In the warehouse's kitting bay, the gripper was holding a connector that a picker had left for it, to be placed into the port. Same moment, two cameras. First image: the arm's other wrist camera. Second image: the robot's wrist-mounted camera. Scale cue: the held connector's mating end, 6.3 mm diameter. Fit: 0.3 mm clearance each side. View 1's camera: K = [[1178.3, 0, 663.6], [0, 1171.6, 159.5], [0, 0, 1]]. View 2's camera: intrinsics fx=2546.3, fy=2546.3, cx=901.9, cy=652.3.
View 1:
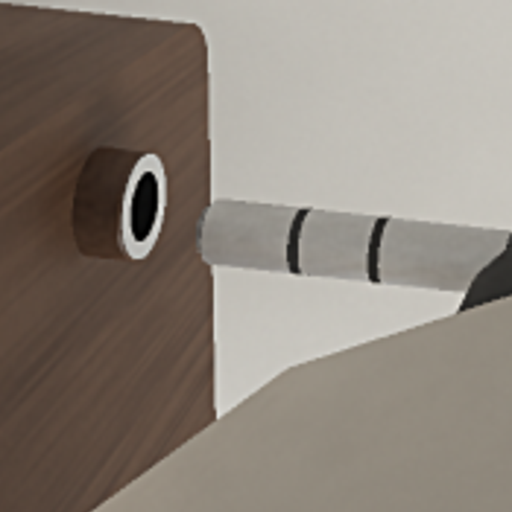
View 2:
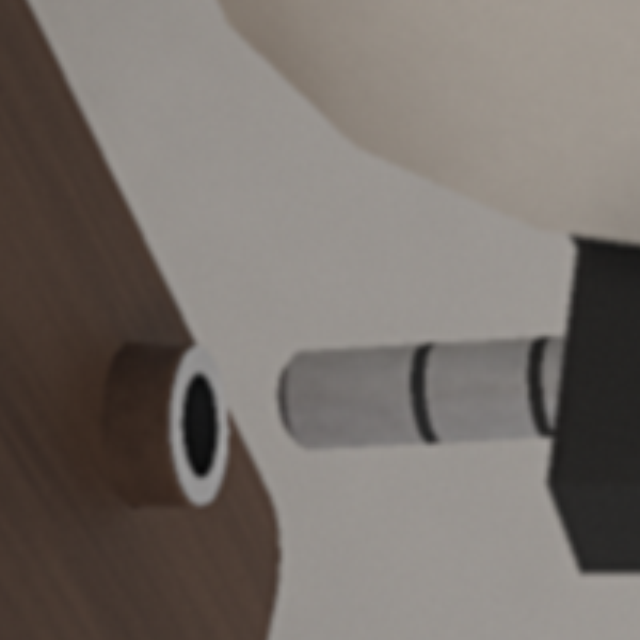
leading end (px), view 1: (205, 230)
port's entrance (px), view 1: (144, 206)
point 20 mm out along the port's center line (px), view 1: (351, 227)
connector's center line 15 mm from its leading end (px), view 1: (361, 247)
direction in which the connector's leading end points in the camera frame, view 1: [-0.99, -0.11, 0.02]
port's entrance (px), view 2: (200, 425)
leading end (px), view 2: (290, 401)
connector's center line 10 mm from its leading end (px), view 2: (441, 393)
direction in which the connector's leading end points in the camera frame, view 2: [-0.99, 0.04, 0.13]
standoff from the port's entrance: 0.7 cm
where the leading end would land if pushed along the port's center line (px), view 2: (183, 400)
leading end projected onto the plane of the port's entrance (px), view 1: (130, 223)
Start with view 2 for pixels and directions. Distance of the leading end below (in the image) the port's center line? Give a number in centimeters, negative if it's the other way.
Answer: -0.2
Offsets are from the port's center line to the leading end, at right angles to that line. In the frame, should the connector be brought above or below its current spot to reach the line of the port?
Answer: Below
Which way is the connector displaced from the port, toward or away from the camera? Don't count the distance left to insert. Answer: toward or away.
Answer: toward
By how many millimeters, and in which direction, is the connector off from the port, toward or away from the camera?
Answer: 3 mm toward the camera
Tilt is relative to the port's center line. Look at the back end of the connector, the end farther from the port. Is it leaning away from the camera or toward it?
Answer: Toward it
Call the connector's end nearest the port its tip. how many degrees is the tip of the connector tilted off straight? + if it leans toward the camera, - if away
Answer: -2°
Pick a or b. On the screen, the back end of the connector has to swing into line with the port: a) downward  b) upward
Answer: a
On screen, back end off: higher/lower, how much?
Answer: Higher, 3°
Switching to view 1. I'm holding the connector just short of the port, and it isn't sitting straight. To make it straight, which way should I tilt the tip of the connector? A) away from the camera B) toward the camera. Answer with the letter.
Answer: B
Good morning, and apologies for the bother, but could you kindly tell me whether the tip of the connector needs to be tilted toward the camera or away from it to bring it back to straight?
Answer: Toward
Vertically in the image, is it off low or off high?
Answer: Low
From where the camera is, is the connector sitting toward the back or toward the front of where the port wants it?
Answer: front
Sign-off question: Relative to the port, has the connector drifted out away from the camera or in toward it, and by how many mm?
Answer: In toward the camera, 3 mm
